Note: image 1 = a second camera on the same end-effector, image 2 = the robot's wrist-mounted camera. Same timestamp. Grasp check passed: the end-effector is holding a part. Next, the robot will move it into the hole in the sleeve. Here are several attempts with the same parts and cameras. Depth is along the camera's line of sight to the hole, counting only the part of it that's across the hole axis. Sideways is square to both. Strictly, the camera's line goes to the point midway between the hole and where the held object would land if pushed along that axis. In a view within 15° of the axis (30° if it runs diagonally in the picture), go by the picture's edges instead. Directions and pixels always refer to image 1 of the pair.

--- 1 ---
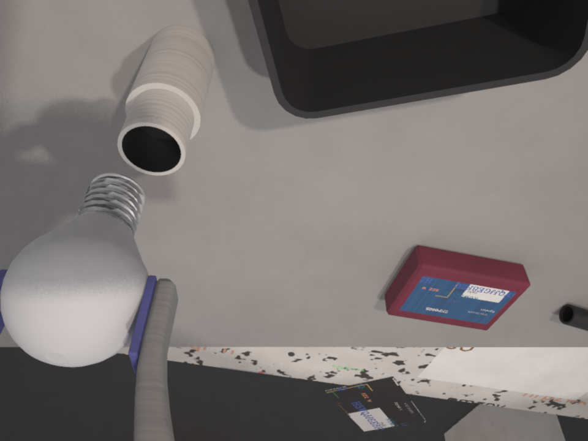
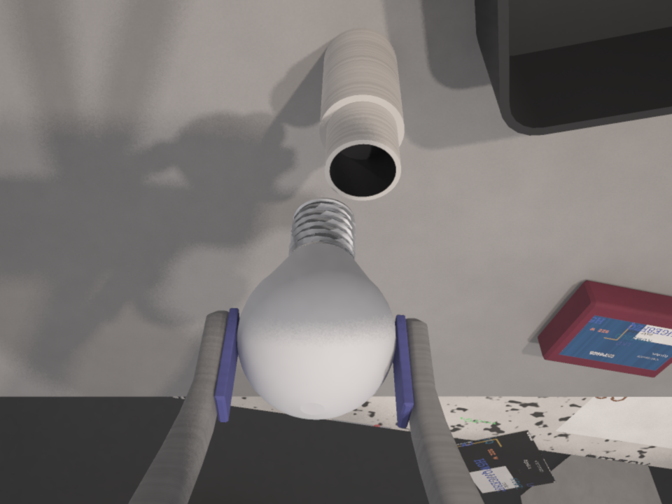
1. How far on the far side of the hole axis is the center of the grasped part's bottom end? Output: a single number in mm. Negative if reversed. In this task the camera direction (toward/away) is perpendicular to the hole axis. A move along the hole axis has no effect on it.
+12.7
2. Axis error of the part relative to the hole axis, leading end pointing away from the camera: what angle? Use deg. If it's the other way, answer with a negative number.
-1

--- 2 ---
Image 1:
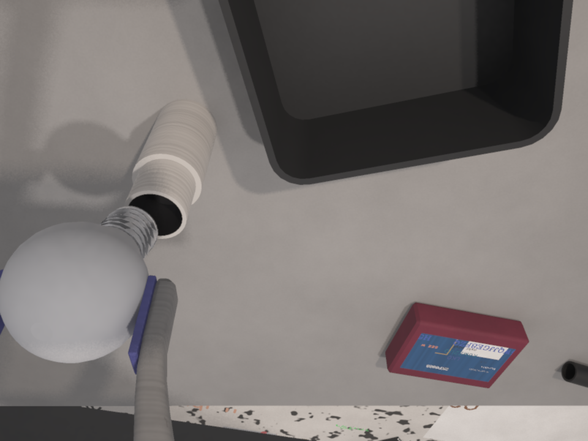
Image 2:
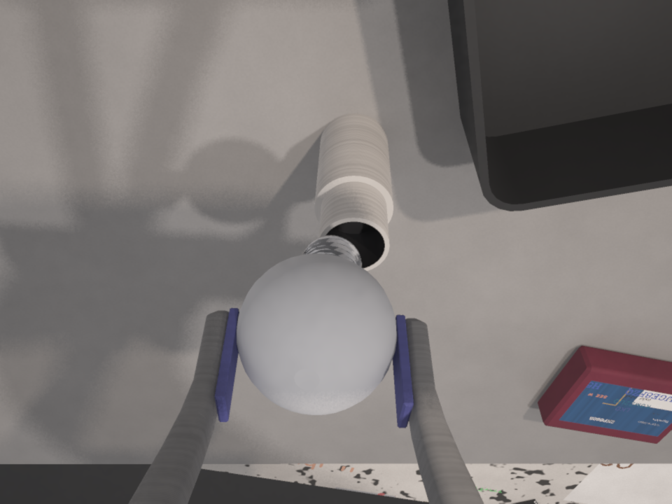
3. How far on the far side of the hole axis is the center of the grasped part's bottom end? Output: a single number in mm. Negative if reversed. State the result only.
+4.0
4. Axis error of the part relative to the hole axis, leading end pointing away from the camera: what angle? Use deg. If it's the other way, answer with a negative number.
+13

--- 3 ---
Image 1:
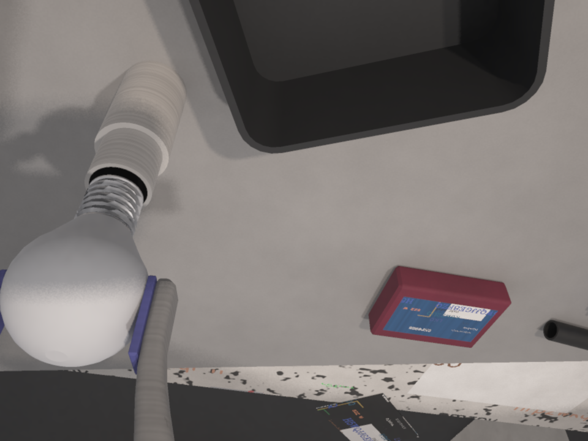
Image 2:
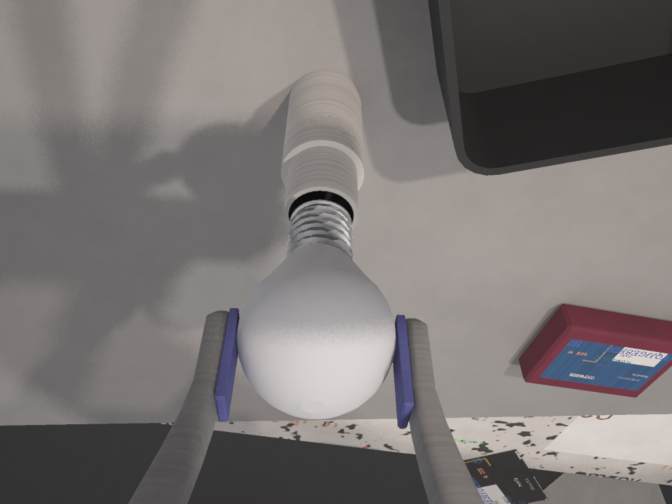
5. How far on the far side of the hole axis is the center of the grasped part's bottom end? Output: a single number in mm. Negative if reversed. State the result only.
0.0
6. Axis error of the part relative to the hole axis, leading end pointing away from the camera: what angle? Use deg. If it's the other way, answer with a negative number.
0

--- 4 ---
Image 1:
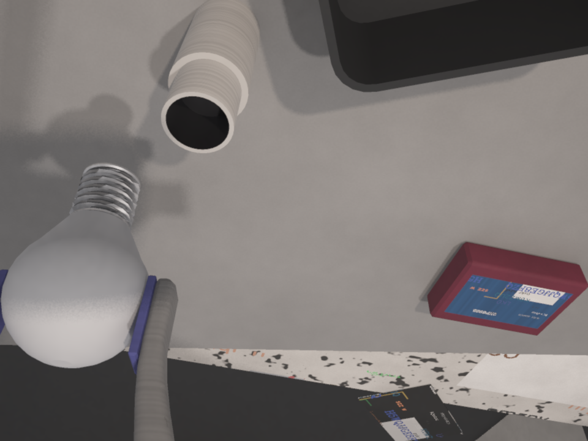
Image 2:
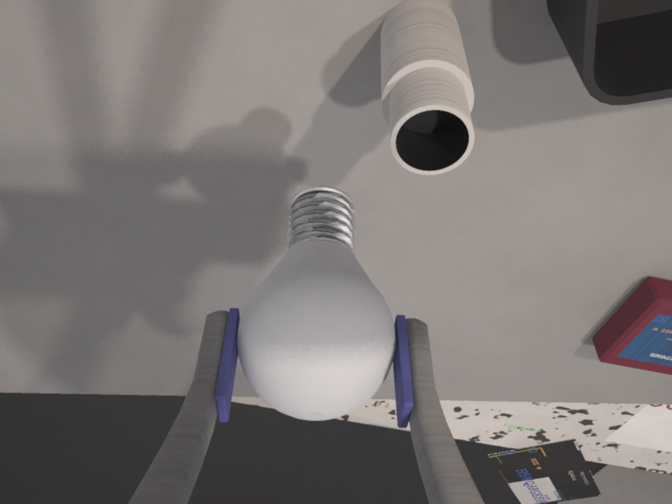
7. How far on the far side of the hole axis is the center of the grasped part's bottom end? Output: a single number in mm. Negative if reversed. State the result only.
+27.0
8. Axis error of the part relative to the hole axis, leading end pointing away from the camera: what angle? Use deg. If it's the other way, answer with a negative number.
-9

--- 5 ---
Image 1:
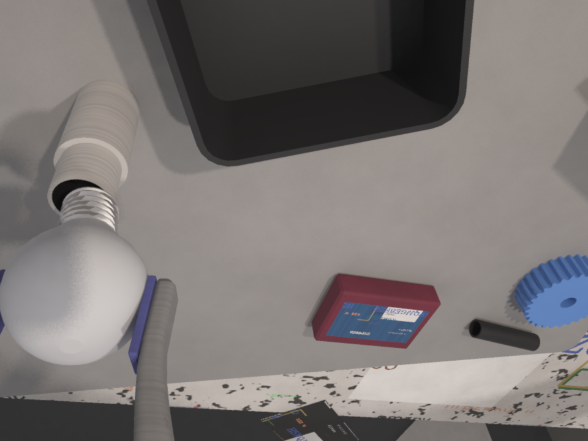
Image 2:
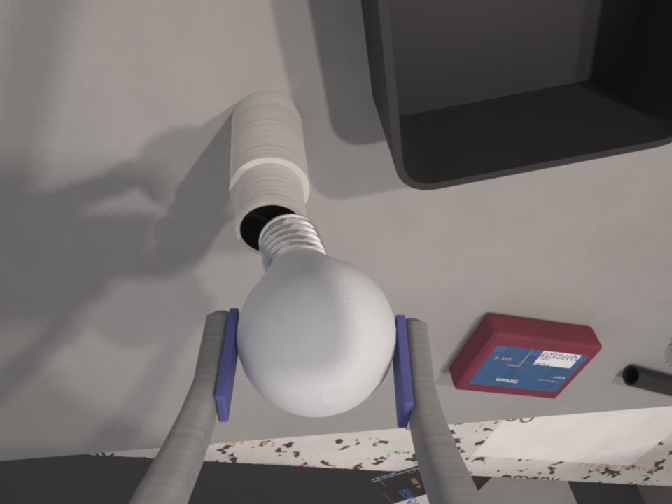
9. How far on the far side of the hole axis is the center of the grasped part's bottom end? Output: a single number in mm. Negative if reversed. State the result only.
-3.8
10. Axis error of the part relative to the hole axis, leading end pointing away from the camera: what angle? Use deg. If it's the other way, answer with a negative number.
+8

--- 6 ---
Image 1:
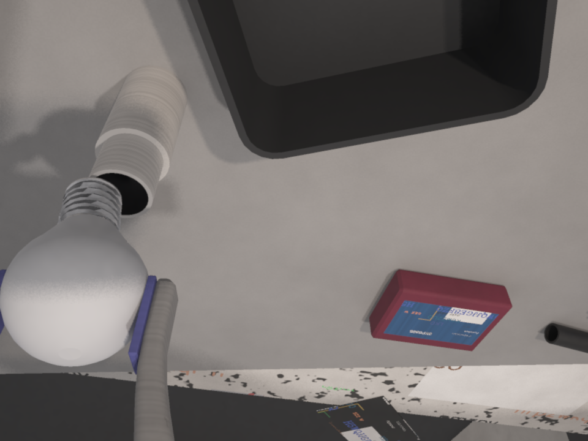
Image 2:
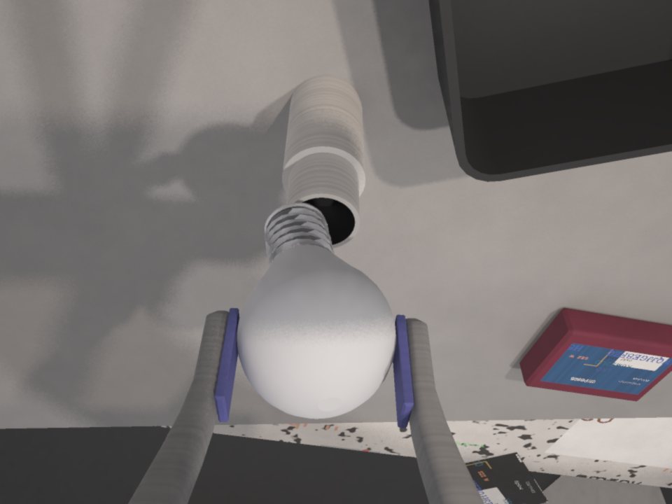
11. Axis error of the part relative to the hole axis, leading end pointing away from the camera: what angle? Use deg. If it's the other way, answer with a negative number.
+6
